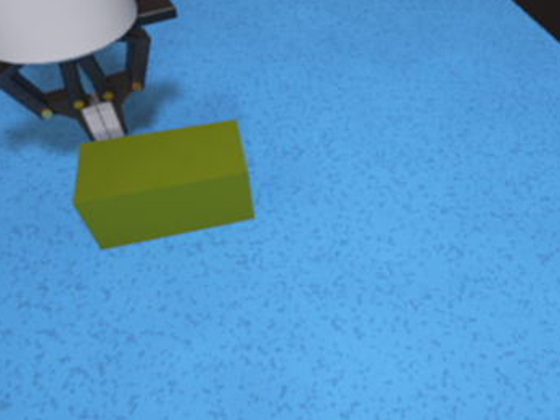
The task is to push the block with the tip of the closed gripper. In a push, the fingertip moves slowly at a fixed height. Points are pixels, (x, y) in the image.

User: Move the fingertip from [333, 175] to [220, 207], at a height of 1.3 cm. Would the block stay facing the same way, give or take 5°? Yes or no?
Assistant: No

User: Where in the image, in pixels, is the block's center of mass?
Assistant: [170, 182]

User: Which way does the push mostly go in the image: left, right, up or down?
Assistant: left
